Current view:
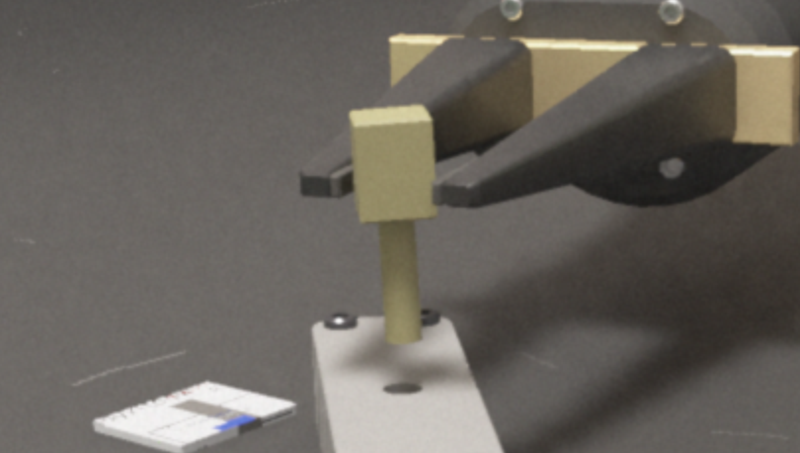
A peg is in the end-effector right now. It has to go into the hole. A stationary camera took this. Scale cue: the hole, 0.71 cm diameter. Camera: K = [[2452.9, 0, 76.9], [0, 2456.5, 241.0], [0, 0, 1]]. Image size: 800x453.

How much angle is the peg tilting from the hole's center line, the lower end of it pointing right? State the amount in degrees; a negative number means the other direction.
+2.0
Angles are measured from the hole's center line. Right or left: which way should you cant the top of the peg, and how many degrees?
Right, 2.0 degrees
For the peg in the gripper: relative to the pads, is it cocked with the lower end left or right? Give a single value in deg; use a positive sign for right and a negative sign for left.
+2.2
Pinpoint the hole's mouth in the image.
(402, 388)
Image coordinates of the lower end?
(403, 339)
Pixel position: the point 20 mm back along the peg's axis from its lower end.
(396, 227)
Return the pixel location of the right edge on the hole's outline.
(423, 388)
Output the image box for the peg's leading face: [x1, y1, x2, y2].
[385, 334, 422, 344]
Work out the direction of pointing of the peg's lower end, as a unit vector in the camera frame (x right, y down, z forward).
[0.09, 0.97, 0.21]
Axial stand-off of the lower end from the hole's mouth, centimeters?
0.9 cm
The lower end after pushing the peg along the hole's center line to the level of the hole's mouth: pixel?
(405, 390)
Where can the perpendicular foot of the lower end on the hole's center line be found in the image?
(401, 338)
